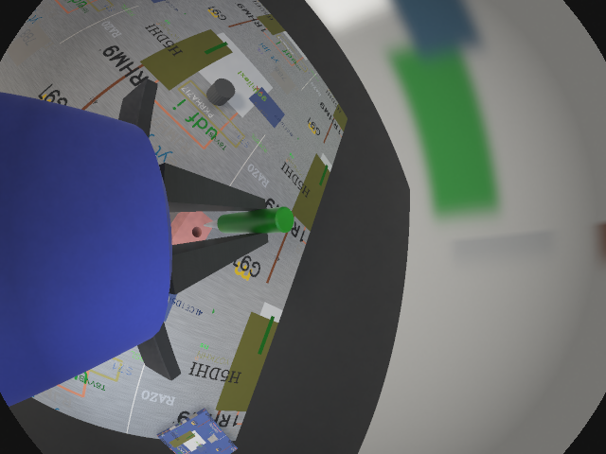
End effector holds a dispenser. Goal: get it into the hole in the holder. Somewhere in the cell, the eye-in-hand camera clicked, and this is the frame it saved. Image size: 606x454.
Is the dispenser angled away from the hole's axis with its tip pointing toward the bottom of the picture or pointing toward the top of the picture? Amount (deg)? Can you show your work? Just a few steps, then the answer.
Tip at (204, 225)
50 mm back along its center line: (230, 223)
If it were straight, that would be at (230, 219)
The difference has a component of 4.1 px toward the bottom of the picture
At about 1.3 px/mm, that's 4.1 / 1.3 = 3.2 mm
Its tail end leans asin(3.2 / 50) = 4° that way, so its tip points toward the top of the picture
=> Up, 4°
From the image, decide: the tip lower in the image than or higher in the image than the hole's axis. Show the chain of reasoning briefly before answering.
Tip at (204, 225), hole at (196, 232)
Gap along the axis ≈ 2.8 mm
Pushed straight in, it lands at (203, 225)
Its miss has a component of 5.1 px toward the top of the picture
Scale that way ≈ 1.04 px/mm
Offset = 5.1 / 1.04 = 4.9 mm
=> Higher
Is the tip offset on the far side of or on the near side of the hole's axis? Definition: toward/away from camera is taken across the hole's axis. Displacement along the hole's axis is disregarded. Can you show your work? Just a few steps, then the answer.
Tip at (204, 225), hole at (196, 232)
Gap along the axis ≈ 2.8 mm
Pushed straight in, it lands at (203, 225)
Its miss has a component of 7.4 px to the far side
Scale that way ≈ 0.92 px/mm
Offset = 7.4 / 0.92 = 8.0 mm
=> Far side
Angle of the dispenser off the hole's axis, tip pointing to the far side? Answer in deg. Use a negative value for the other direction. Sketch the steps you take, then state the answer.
If it were straight, the dispenser would be seen about 25° from end-on
It's seen about 24° from end-on
Its tail end leans 25 - 24 = 1° to the near side, so its tip points to the far side
=> 1
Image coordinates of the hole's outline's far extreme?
(201, 231)
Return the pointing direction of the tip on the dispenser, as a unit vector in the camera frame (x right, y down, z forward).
[-0.76, 0.02, 0.64]
